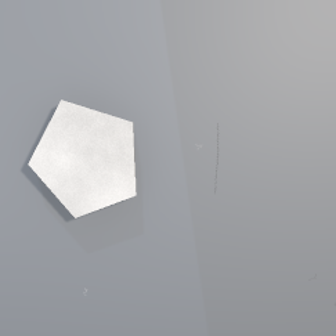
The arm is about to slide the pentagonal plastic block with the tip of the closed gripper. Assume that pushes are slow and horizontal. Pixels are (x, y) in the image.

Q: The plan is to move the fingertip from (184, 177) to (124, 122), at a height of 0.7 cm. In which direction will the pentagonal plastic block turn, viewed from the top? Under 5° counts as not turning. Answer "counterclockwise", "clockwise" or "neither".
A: counterclockwise
